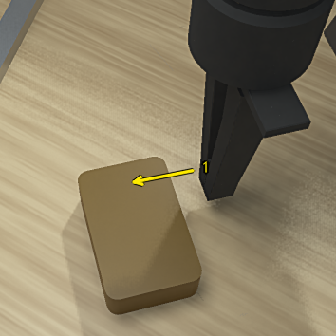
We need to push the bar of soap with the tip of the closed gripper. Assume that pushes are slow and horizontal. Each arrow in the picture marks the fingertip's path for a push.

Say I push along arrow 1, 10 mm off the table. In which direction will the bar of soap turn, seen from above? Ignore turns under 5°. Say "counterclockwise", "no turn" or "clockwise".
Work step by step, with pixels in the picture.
The push goes from [192, 170] to [134, 182].
In the picture, it goes mostly left.
The center of mass is at [137, 232].
The push's line passes above the center of mass.
Pushing left, above the center of mass, turns it counterclockwise.
Answer: counterclockwise
